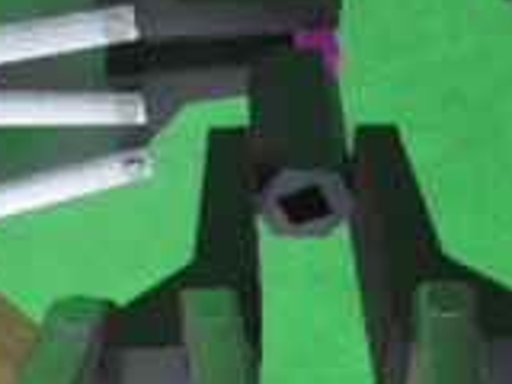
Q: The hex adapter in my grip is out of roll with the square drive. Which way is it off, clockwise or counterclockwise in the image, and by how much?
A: Counterclockwise, by 24°.

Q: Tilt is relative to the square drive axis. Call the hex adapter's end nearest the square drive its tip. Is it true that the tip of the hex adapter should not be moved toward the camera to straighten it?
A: No

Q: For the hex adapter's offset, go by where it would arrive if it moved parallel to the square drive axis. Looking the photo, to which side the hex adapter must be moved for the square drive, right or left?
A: Right
